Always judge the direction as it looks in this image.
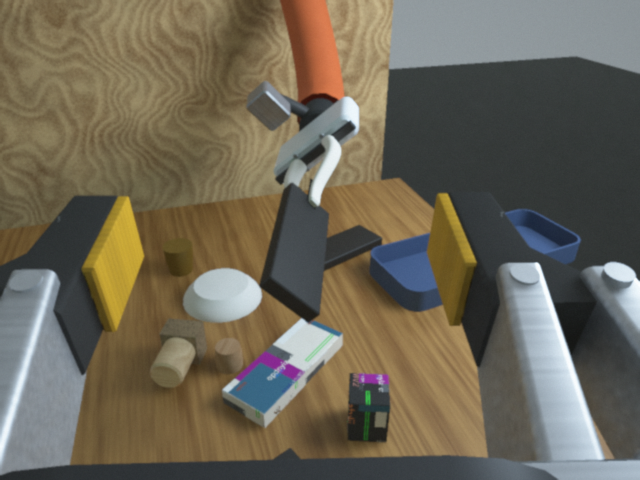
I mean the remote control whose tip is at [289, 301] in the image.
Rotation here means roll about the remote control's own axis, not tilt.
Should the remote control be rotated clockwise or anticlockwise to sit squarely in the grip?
Clockwise
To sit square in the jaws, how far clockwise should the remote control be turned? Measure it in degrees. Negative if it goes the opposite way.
6
